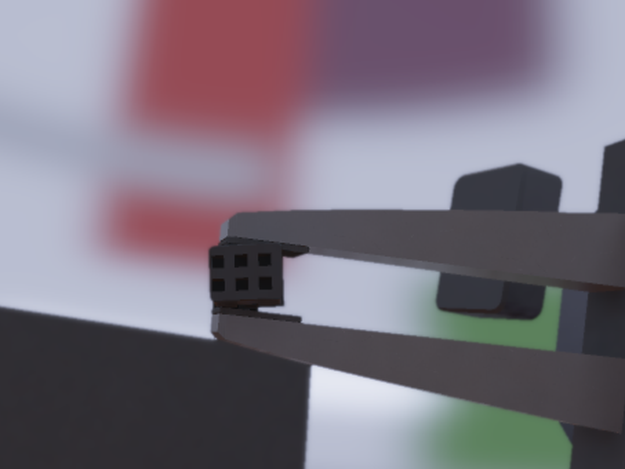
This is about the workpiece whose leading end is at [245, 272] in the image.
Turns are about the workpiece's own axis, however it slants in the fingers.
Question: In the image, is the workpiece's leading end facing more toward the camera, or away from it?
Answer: toward

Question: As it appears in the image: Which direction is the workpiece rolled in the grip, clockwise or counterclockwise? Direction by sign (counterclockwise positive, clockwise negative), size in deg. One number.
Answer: +8

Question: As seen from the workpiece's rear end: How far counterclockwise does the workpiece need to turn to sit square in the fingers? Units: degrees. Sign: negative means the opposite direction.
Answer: +8

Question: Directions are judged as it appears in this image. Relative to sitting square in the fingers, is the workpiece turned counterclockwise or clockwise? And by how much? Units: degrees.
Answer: counterclockwise, 8°
